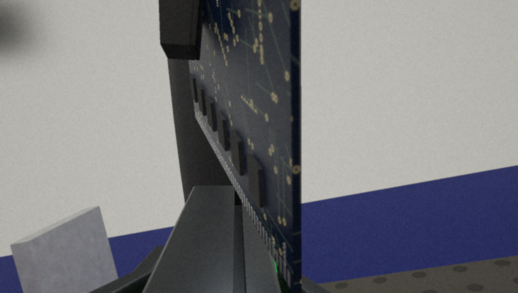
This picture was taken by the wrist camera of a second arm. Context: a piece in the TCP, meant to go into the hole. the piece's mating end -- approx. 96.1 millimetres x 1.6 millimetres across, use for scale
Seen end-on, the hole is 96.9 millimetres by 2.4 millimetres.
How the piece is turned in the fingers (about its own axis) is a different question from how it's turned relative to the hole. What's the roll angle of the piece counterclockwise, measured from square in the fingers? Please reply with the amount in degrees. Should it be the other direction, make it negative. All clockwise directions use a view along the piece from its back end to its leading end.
18
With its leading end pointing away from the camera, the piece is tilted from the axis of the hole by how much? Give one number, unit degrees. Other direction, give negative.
18
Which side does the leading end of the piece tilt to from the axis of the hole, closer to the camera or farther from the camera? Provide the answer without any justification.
Farther
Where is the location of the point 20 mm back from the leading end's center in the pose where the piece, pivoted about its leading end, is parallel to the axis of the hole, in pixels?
x=229, y=102
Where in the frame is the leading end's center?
x=229, y=174
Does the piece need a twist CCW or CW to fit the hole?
It needs a 15° twist CW.
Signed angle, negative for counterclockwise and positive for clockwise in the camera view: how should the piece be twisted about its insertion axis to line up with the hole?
15°
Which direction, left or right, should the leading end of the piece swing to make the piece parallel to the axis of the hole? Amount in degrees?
4° left
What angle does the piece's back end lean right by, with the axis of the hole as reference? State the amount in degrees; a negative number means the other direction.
-4
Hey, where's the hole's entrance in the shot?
x=238, y=230
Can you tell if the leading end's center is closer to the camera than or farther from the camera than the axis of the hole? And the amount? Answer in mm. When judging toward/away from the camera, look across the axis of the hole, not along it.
7.8 mm farther
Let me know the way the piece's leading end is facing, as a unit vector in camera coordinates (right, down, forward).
[0.05, 0.90, 0.43]
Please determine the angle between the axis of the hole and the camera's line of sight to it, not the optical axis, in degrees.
72
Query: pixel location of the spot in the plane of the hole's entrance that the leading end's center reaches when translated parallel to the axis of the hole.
x=229, y=222
